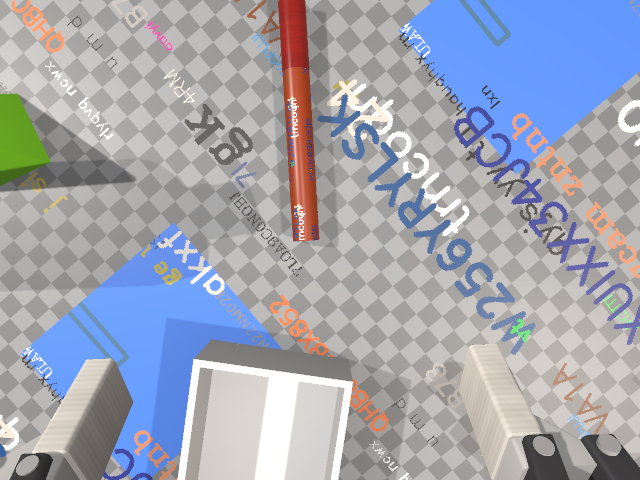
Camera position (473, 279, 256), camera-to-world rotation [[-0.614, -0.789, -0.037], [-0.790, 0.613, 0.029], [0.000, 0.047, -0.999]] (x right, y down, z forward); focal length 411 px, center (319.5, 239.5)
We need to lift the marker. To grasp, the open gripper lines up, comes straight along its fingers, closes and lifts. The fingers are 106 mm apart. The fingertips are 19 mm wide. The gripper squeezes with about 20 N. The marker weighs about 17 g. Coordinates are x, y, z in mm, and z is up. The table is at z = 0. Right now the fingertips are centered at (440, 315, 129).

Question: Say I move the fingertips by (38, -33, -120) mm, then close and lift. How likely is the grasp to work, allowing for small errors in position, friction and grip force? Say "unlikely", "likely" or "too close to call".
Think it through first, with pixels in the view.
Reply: Open fingertips: (222, 221) and (399, 214)
Their height above the table: 9 mm
Way in: clear.
The fingers overlap it by 13 mm from their tips.
Width at the pads: 15 mm
Once gripped, the pads press on it about 5° from head-on.
Weight: about 17 g
Center of mass: (299, 122)
The pads can hold that.
Answer: likely

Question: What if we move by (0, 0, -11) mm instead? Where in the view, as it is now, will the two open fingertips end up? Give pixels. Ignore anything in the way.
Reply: (140, 368) and (452, 356)

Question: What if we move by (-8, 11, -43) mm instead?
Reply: (164, 371) and (417, 361)

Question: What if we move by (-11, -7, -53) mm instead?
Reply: (210, 345) and (449, 335)
